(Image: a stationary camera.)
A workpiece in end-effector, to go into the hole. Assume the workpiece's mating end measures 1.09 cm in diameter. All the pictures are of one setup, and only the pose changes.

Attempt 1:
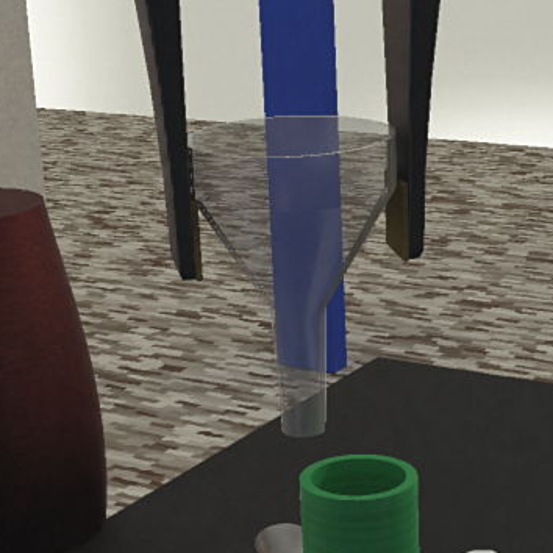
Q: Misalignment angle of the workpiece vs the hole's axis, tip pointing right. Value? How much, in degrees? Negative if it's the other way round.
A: 0
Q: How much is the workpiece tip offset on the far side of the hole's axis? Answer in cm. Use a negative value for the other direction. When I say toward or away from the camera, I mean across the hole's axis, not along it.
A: 0.7
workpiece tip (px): (303, 429)
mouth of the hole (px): (358, 476)

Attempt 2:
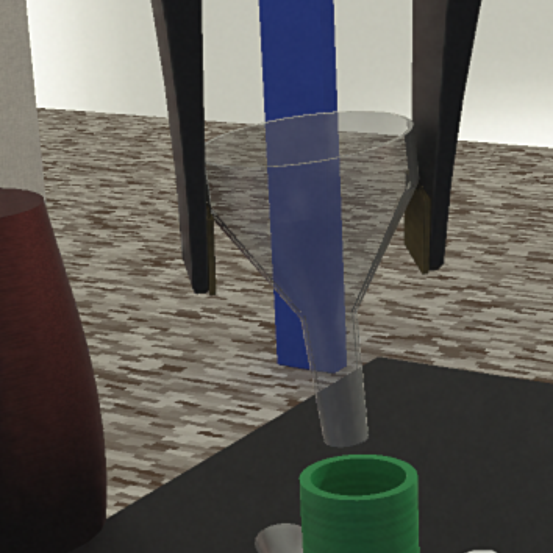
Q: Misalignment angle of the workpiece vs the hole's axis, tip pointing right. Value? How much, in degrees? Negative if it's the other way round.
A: 5
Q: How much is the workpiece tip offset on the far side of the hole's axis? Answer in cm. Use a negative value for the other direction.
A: -0.4
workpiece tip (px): (346, 438)
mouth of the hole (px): (358, 476)

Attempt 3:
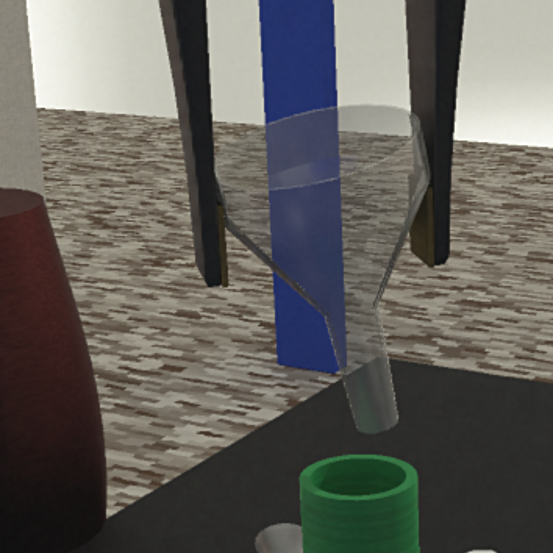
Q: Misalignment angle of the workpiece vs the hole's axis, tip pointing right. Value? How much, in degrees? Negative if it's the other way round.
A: 10
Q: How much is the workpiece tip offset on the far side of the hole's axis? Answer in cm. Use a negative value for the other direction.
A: 0.7
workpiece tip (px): (377, 422)
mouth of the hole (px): (358, 476)
